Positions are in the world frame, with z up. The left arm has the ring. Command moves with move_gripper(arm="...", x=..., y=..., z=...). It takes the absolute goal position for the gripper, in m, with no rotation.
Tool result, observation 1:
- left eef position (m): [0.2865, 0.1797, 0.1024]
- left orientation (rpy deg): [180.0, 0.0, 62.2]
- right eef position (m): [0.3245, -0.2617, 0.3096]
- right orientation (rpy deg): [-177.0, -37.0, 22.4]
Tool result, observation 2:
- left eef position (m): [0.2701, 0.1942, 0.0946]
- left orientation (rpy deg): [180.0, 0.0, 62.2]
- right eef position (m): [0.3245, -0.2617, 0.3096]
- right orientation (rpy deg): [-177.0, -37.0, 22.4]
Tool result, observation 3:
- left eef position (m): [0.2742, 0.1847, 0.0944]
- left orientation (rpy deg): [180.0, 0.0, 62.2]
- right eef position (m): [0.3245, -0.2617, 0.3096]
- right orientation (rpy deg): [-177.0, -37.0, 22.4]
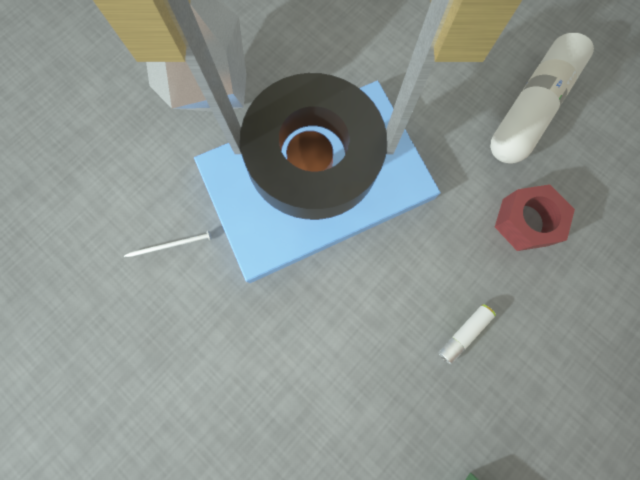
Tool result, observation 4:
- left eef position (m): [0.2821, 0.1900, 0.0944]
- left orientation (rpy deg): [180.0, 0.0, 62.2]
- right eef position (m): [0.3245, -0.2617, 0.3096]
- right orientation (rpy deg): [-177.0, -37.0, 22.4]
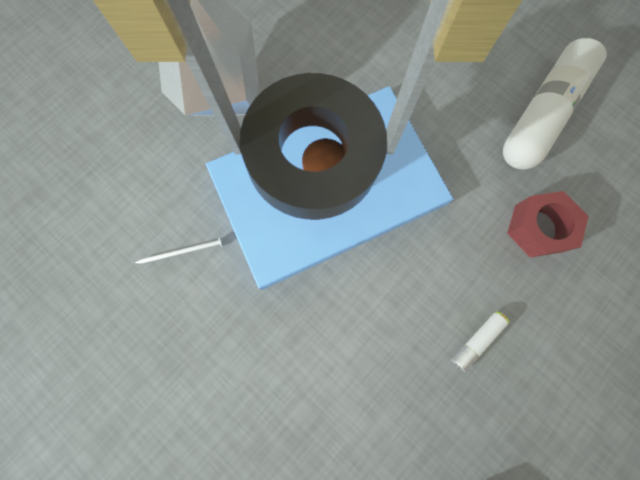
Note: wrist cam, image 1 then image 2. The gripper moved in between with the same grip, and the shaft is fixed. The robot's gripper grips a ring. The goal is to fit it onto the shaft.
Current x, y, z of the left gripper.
[0.2821, 0.1900, 0.0944]
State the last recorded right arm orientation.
[-177.0, -37.0, 22.4]
